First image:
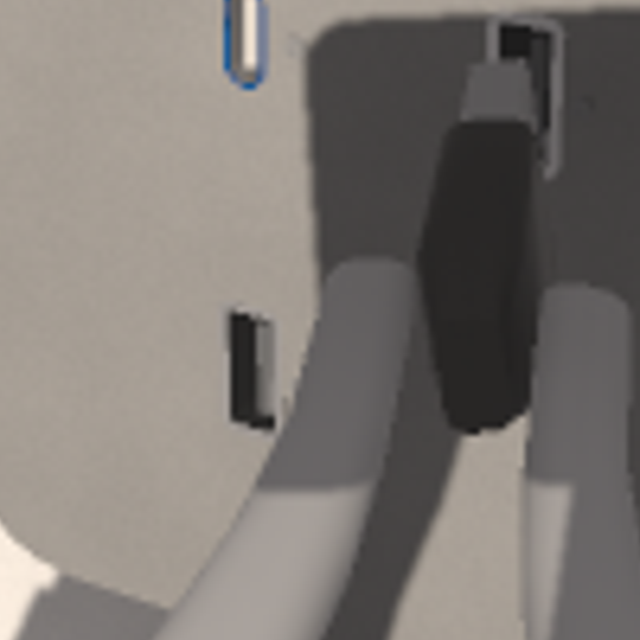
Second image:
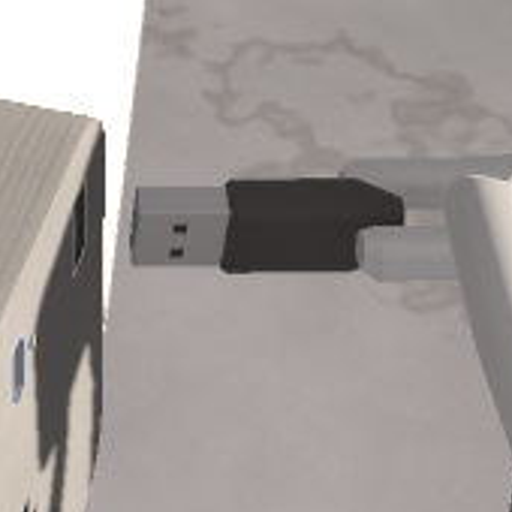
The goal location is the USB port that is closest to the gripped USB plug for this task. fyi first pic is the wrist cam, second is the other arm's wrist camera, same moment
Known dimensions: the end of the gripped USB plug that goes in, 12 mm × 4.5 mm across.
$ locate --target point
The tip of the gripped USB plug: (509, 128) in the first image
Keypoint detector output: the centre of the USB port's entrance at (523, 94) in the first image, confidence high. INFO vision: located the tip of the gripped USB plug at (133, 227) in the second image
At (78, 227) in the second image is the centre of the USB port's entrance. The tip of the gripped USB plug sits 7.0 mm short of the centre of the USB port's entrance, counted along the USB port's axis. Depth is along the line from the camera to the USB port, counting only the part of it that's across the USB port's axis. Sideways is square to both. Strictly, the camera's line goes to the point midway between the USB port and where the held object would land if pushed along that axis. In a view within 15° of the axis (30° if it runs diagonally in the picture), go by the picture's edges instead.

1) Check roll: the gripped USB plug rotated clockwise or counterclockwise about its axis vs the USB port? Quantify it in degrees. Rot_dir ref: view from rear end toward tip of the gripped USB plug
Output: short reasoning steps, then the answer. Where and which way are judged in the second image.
Across its tip, its midline runs from (132, 213) to (135, 241)
Matched to the USB port, that would run from (132, 215) to (135, 239)
So it's rolled about 9° counterclockwise
Answer: 9° counterclockwise

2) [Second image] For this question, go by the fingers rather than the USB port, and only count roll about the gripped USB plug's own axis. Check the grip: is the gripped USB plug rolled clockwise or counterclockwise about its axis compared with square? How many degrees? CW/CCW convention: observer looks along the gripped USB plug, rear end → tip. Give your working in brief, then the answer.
Across its tip, its midline runs from (132, 213) to (135, 241)
Square in the fingers, that would run from (132, 216) to (135, 238)
So it's rolled about 14° counterclockwise
Answer: 14° counterclockwise

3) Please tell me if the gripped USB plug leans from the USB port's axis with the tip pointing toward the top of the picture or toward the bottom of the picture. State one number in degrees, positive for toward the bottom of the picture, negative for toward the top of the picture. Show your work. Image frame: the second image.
Tip at (133, 227)
30 mm back along its center line: (358, 225)
If it were straight, that would be at (361, 276)
The difference has a component of 50.0 px toward the top of the picture
At about 7.68 px/mm, that's 50.0 / 7.68 = 6.5 mm
Its rear end leans asin(6.5 / 30) = 13° that way, so its tip points toward the bottom of the picture
Answer: 13

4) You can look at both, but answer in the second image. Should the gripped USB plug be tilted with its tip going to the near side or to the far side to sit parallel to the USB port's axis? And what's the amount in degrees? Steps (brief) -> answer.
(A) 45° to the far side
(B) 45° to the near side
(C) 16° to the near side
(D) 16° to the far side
If it were straight, the gripped USB plug would be seen about 80° from end-on
It's seen about 96° from end-on
Its rear end leans 96 - 80 = 16° to the far side, so its tip points to the near side
Answer: D

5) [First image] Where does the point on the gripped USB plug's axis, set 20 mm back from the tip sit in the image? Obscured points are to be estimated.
(490, 257)

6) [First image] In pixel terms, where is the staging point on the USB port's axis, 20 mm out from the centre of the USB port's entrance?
(416, 192)

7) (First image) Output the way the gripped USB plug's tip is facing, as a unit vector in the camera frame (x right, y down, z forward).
[0.11, -0.45, 0.88]

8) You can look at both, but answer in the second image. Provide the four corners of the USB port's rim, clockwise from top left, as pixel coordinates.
(84, 182), (83, 247), (73, 271), (73, 205)

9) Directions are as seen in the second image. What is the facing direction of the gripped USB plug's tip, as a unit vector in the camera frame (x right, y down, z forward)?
[-1.00, 0.01, 0.00]

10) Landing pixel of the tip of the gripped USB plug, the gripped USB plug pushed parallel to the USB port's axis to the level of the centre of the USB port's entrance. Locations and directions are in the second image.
(82, 216)

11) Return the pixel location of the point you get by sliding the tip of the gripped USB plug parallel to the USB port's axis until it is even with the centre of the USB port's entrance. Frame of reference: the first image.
(544, 95)

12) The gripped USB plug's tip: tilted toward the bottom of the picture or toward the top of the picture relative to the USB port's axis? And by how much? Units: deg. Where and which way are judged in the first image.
17° up

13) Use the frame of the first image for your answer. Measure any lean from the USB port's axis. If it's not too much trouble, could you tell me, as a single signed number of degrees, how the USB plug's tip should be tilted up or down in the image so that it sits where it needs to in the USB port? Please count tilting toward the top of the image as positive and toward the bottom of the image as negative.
-17°
